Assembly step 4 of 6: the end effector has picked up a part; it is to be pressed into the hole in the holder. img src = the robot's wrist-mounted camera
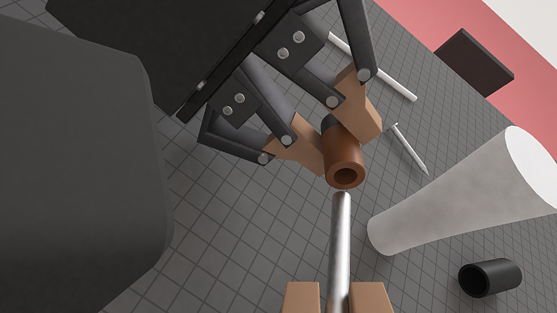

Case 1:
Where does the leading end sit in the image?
x=341, y=195

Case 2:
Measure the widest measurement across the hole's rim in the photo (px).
24 px

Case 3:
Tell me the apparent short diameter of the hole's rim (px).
17 px

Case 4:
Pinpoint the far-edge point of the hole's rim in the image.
x=346, y=184

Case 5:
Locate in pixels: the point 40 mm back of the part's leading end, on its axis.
x=337, y=290

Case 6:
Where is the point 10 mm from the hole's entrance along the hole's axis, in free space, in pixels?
x=348, y=196

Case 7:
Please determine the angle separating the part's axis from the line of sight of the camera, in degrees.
47°

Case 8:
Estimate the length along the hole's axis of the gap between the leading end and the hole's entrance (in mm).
1 mm

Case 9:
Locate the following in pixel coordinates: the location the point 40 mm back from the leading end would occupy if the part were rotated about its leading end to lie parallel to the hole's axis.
x=354, y=292

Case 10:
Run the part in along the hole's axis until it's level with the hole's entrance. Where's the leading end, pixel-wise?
x=341, y=193

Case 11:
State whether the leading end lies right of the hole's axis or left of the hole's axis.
left

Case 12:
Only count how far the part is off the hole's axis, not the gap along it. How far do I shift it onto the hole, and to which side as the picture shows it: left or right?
2 mm to the right

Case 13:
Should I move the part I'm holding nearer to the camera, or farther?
I should move it nearer.

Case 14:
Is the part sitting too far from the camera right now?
Yes

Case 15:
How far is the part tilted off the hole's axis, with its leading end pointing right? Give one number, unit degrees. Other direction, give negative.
7

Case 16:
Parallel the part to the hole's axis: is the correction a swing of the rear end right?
yes
